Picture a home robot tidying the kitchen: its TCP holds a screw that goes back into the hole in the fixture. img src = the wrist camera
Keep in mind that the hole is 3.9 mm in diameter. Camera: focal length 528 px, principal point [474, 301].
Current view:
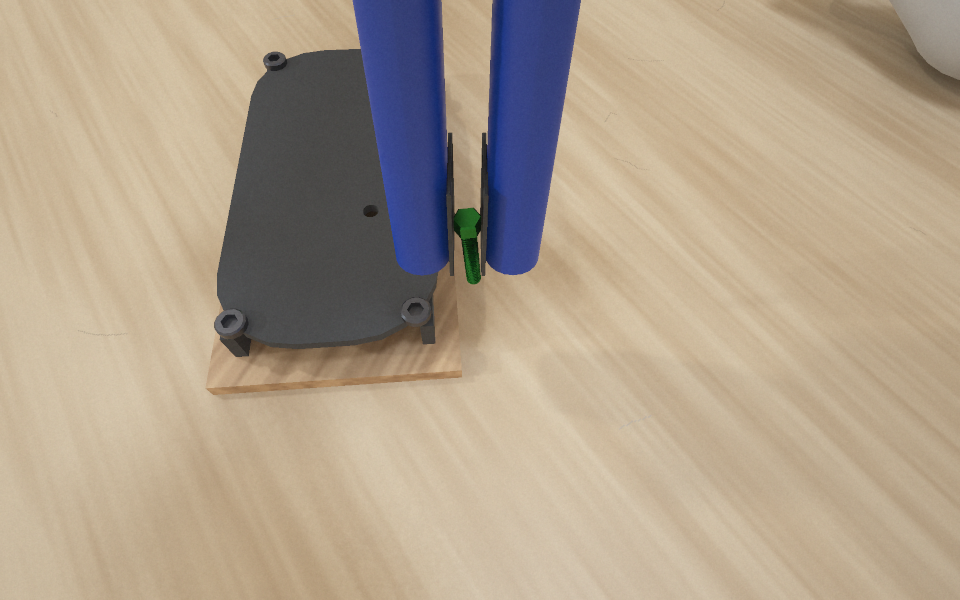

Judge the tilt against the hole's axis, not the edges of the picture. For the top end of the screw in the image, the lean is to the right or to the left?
left
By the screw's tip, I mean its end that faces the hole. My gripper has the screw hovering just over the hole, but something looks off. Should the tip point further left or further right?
Further left.
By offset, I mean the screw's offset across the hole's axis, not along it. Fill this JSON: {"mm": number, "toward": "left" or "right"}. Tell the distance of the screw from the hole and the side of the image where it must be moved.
{"mm": 20.5, "toward": "left"}
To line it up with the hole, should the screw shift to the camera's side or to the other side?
the other side
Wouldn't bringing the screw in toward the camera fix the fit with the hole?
No
